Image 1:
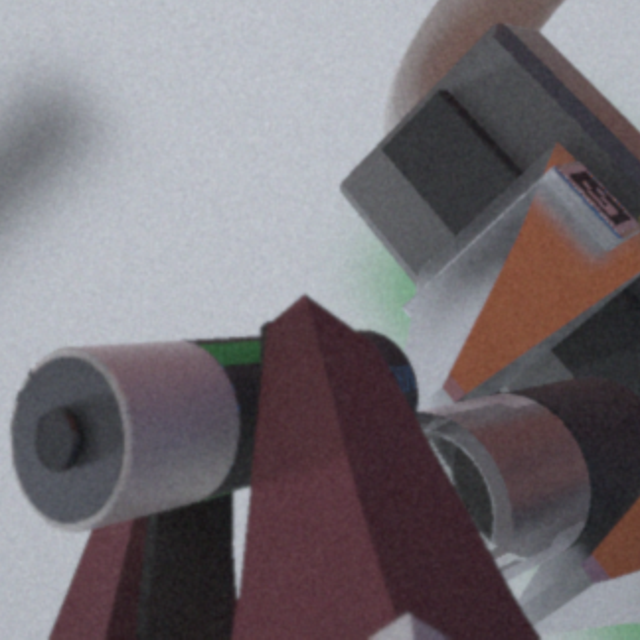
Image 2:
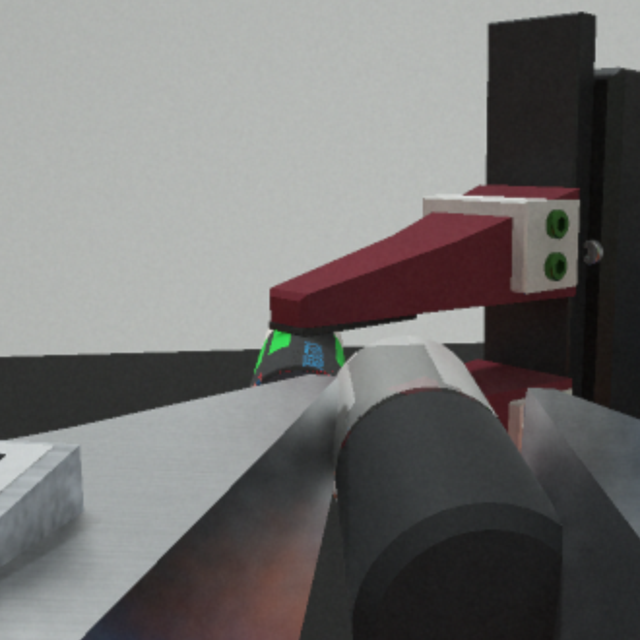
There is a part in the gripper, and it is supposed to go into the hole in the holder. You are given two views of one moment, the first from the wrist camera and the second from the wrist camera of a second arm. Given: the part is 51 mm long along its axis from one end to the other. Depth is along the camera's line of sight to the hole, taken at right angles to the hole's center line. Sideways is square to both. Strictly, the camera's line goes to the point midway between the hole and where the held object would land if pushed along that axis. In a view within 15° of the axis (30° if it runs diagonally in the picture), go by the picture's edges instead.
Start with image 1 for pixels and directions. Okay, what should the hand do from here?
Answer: Swing the part's back end 4° away from the camera, pivoting on its tip. Shift the part 14 mm down in the image and 3 mm towards the camera. Then slide it straight in.
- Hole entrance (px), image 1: (429, 505)
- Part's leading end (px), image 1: (366, 390)
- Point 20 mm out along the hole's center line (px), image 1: (327, 541)
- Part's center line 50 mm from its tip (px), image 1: (64, 438)
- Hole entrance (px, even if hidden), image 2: (403, 407)
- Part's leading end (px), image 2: (297, 416)
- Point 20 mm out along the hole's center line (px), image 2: (388, 365)
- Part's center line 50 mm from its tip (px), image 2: (304, 343)
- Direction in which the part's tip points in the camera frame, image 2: [0.20, 0.23, -0.95]
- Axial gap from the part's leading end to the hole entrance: 2 mm
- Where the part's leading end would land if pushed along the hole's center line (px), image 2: (297, 420)
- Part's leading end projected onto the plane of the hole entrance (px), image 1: (373, 389)
